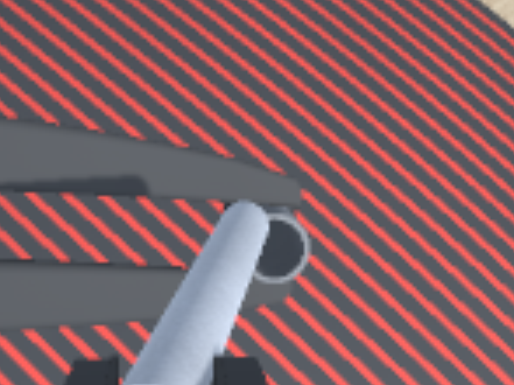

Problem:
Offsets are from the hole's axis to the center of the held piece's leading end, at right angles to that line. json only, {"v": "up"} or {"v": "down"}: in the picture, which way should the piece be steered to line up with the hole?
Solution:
{"v": "down"}

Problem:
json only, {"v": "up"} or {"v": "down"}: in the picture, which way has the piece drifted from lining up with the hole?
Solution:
{"v": "up"}

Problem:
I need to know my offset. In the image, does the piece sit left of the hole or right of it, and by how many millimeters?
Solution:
Left of it, 10.0 mm

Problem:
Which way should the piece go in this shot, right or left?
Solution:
It should go right.

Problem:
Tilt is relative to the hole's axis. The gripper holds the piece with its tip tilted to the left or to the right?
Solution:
The tip is tilted to the right.

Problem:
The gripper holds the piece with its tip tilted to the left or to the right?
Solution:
The tip is tilted to the right.

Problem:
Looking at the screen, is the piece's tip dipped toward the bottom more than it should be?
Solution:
No

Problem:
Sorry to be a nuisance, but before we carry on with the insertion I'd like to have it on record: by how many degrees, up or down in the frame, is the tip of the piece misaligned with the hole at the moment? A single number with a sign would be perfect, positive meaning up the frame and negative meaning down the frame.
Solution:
+4°
